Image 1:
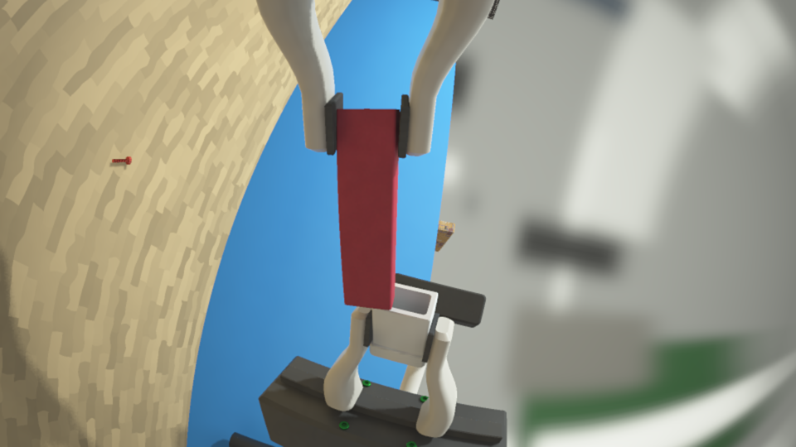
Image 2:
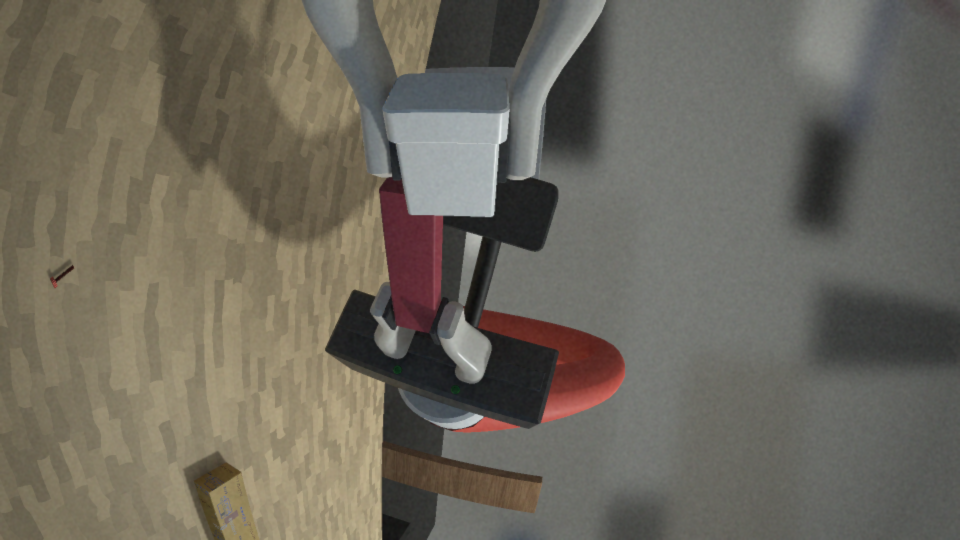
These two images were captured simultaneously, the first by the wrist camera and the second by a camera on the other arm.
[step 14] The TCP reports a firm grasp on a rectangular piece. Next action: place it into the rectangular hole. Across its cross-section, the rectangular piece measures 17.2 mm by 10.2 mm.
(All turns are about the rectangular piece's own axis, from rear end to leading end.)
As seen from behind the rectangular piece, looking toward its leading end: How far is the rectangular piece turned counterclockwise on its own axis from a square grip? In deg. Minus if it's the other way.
-7
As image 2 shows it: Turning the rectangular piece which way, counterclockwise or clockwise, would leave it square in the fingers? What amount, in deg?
Clockwise, 7°
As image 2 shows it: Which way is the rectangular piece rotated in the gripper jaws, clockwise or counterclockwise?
Counterclockwise
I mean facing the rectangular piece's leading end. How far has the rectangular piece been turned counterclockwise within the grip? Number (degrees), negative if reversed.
7
